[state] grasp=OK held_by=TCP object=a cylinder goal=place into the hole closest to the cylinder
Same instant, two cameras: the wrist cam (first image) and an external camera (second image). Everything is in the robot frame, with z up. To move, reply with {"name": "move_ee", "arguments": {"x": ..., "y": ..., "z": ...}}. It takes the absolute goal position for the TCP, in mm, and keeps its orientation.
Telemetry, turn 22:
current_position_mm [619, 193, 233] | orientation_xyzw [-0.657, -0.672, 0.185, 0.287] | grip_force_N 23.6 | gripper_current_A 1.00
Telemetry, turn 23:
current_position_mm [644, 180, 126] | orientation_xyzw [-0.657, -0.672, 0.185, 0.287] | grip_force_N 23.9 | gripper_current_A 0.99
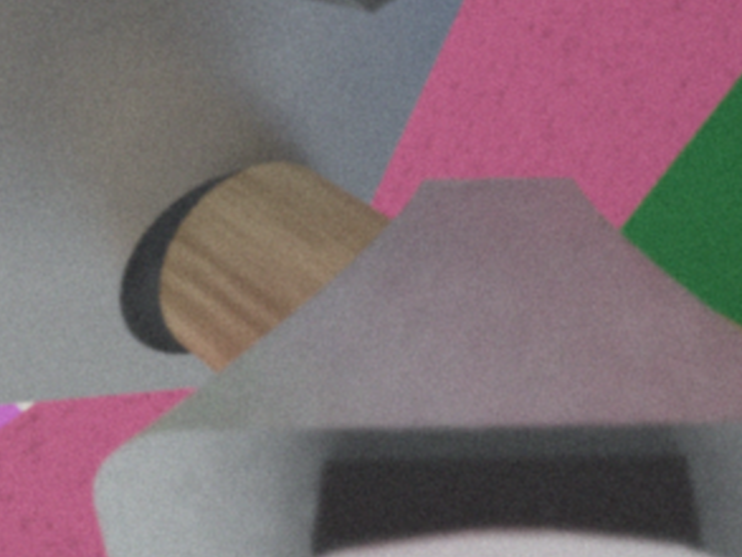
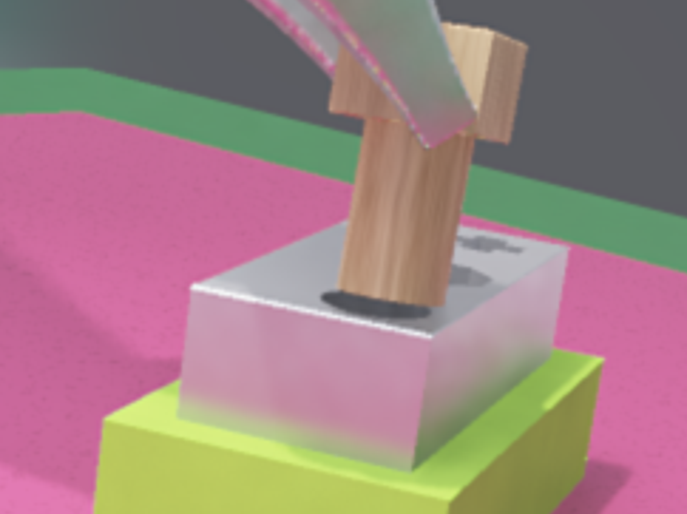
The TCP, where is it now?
[644, 180, 126]
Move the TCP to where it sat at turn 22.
{"name": "move_ee", "arguments": {"x": 619, "y": 193, "z": 233}}
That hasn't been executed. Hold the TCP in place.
{"name": "move_ee", "arguments": {"x": 644, "y": 180, "z": 126}}
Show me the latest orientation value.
[-0.657, -0.672, 0.185, 0.287]
